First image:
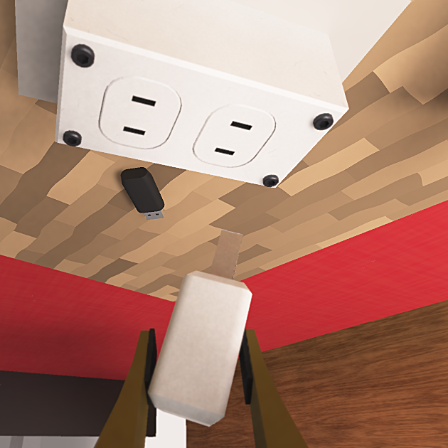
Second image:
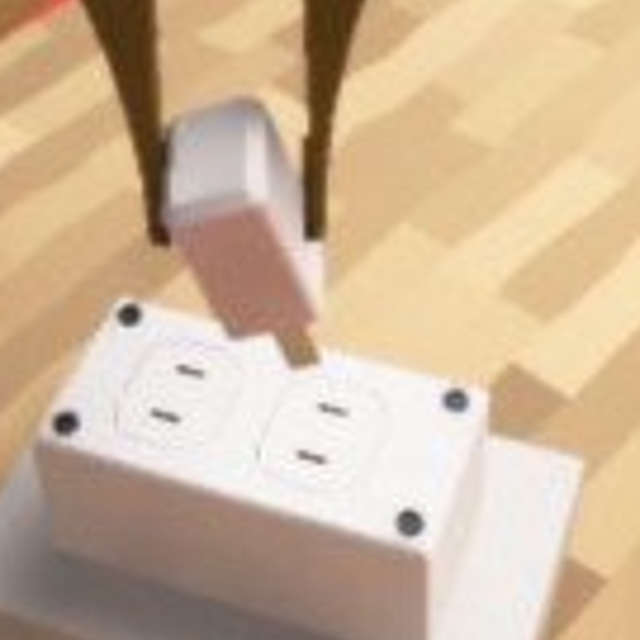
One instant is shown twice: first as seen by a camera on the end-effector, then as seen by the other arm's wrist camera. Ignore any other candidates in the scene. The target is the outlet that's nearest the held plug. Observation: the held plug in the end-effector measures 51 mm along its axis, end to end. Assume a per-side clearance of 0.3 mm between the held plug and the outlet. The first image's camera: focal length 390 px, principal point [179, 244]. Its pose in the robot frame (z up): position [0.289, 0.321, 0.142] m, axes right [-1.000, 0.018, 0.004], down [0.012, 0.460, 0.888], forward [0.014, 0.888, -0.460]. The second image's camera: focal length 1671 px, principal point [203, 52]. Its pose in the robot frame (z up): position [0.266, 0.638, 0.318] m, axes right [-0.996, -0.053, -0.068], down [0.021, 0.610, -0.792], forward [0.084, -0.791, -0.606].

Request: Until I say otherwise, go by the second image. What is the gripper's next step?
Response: Swing the held plug's tail end 17° right, pivoting on its tip. Roll it 21° clockwise, as seen from its tail end. Move the held plug 2.3 mm right and 6.8 mm away from the camera. Then guide it straight in.

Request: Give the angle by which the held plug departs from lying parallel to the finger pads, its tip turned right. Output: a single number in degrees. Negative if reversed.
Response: 17

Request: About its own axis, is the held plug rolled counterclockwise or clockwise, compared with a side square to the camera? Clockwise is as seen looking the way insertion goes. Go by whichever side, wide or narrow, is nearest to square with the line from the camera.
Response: Clockwise
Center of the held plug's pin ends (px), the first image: [230, 242]
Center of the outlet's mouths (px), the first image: [232, 139]
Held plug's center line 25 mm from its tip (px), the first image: [210, 320]
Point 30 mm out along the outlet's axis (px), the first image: [239, 217]
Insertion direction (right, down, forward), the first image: [0.00, -0.89, 0.46]
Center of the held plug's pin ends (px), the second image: [306, 340]
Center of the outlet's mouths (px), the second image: [322, 433]
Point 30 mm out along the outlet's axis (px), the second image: [318, 329]
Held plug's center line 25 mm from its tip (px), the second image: [260, 250]
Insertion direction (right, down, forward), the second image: [0.07, 0.79, 0.61]
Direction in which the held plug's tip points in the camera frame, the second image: [0.36, 0.73, 0.58]
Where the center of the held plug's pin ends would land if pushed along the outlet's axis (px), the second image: [311, 460]
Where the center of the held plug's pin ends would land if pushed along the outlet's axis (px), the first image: [224, 153]
